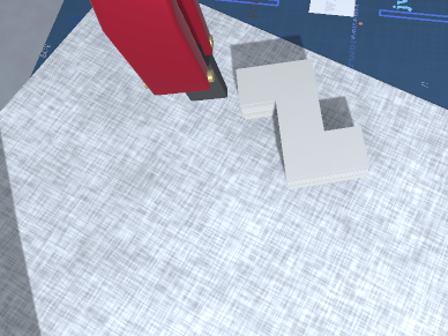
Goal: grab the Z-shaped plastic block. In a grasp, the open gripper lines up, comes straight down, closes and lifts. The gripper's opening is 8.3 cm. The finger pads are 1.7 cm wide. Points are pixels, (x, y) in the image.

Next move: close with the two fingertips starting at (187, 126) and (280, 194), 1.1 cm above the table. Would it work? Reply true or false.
false
